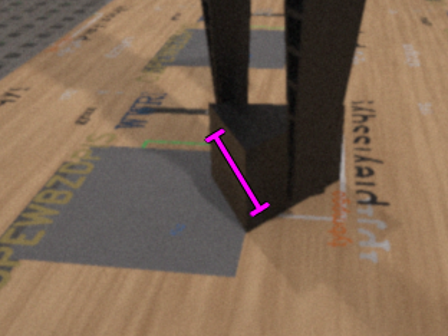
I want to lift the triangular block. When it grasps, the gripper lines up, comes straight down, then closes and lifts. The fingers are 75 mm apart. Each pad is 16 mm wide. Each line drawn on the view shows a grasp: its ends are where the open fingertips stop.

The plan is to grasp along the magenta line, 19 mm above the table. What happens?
It's held firmly, and lifts cleanly.
